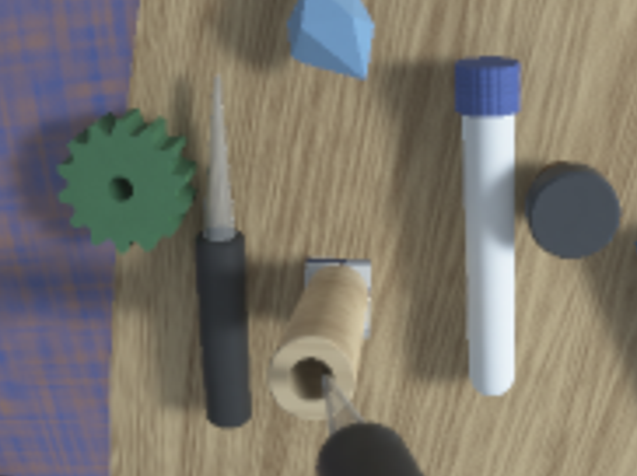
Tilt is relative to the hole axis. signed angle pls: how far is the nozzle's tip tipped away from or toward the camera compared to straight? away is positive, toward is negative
+5.1°

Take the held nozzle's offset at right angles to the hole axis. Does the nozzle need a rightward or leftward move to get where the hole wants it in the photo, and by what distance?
Leftward, 3 mm

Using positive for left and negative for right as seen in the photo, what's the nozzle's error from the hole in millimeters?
-3 mm

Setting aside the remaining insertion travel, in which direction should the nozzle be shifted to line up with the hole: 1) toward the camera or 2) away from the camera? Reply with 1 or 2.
2

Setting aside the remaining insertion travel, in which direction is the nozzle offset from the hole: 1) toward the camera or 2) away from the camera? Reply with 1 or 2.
1

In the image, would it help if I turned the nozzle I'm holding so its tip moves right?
Yes

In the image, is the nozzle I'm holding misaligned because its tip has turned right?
No
